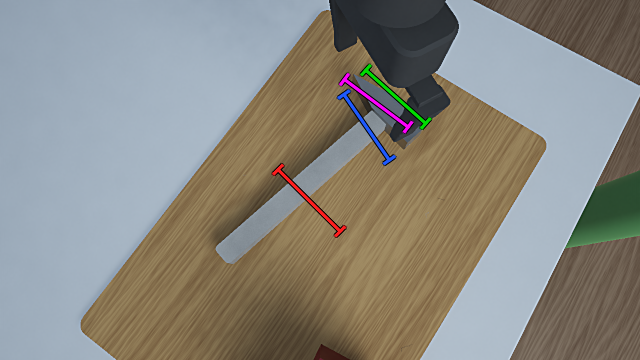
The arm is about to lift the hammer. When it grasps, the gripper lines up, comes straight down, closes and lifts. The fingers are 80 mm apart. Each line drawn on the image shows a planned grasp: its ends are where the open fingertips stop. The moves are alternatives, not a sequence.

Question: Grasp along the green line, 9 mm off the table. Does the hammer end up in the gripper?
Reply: No.

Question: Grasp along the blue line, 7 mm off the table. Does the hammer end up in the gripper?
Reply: Yes
